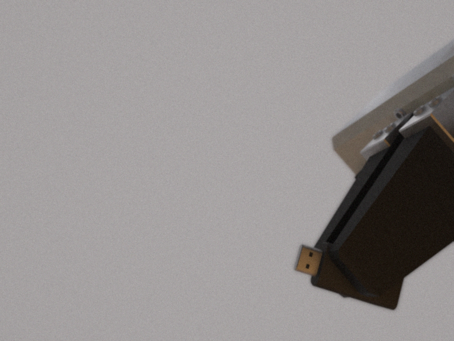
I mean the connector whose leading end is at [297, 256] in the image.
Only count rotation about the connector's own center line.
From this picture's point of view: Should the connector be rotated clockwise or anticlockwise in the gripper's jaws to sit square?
Anticlockwise
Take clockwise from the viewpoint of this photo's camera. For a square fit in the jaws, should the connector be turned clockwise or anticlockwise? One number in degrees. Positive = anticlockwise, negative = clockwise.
9
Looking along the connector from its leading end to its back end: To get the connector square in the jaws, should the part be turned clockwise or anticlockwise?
Anticlockwise
